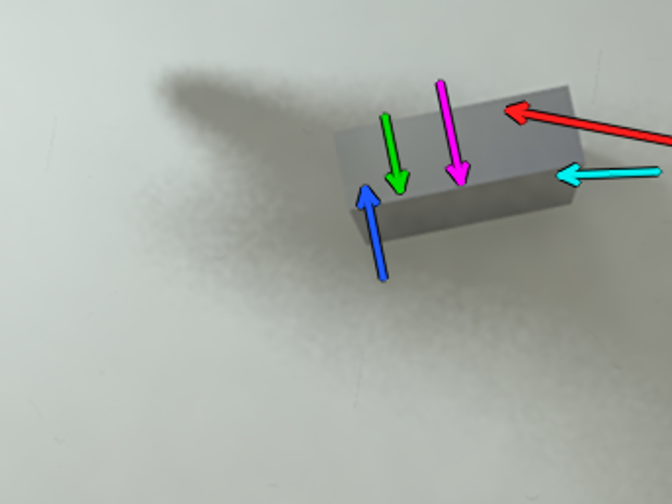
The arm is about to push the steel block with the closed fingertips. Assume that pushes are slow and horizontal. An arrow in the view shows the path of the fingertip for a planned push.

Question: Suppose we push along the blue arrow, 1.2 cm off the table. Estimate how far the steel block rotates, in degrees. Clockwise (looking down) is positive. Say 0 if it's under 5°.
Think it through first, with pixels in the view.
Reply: The push goes from (383, 278) to (365, 189).
In the view, it goes mostly up.
The center of mass is at (460, 170). Projected to the push's height, it's at (461, 178).
The push's line passes left of the center of mass.
Pushing up, left of the center of mass, turns it clockwise.
Answer: 26
